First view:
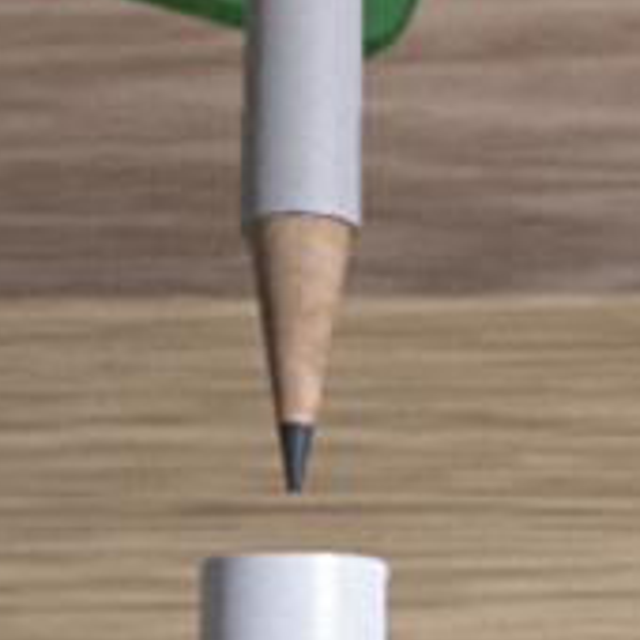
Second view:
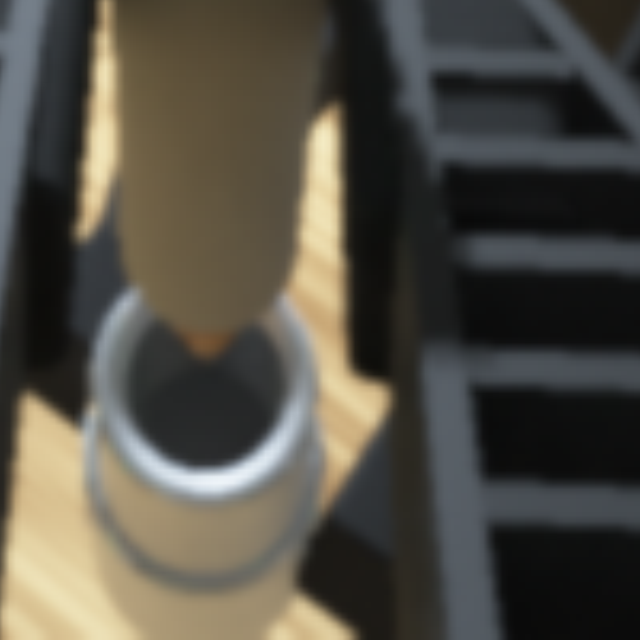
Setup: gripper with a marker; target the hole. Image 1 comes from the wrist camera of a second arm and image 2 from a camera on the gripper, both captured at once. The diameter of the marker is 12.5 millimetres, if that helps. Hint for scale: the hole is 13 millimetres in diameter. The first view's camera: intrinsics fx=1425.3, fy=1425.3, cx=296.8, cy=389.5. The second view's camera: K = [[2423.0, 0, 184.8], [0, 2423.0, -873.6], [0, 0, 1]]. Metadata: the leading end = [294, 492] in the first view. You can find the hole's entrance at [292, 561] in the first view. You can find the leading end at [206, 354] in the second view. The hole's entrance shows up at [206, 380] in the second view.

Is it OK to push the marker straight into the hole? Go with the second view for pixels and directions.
Yes. It's lined up and straight, so slide it straight in.
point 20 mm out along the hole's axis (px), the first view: [296, 363]
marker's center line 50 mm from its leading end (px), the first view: [302, 27]
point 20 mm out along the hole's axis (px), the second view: [208, 301]
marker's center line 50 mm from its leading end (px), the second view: [213, 115]
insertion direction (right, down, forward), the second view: [0.00, 0.67, 0.74]
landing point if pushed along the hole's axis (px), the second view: [206, 380]
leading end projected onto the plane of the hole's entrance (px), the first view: [292, 561]
